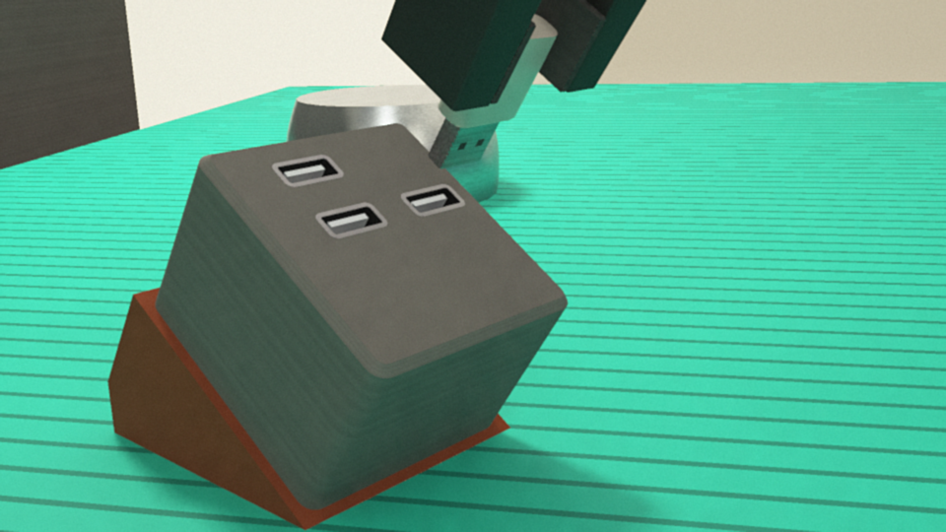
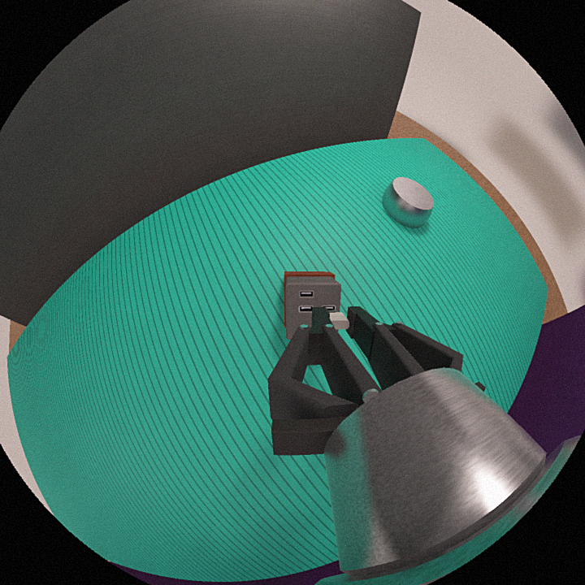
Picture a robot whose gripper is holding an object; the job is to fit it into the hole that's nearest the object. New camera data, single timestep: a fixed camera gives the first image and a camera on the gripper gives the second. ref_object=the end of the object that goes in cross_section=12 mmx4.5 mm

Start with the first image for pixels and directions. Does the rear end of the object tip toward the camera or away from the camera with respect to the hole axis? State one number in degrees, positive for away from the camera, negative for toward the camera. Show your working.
Tip at (453, 158)
10 mm back along its center line: (472, 120)
If it were straight, that would be at (472, 120)
The difference has a component of 0.0 px away from the camera
At about 2.47 px/mm, that's 0.0 / 2.47 = 0.0 mm
Its rear end leans asin(0.0 / 10) = 0° that way
Answer: 0

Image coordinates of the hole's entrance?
(433, 200)

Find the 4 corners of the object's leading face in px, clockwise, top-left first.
(426, 156), (466, 147), (480, 161), (440, 170)

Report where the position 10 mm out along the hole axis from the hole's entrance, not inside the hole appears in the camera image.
(451, 164)

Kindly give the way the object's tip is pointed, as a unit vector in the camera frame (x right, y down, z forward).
[-0.39, 0.71, 0.59]

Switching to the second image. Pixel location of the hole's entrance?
(328, 308)

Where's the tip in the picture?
(330, 312)

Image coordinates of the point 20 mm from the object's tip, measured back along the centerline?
(335, 319)

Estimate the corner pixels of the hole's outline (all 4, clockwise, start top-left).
(322, 306), (334, 306), (334, 311), (322, 311)

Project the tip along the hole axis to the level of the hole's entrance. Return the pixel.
(328, 308)

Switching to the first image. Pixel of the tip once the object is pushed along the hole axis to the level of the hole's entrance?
(433, 199)
